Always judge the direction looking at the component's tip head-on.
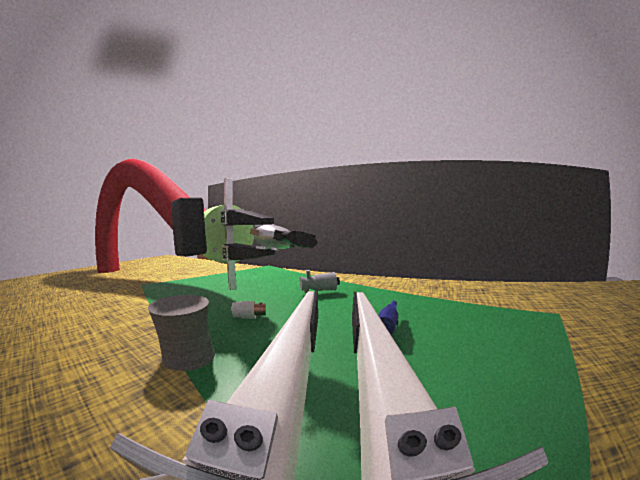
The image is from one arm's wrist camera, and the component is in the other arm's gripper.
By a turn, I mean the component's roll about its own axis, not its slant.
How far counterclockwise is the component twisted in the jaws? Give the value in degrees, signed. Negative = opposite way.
-16
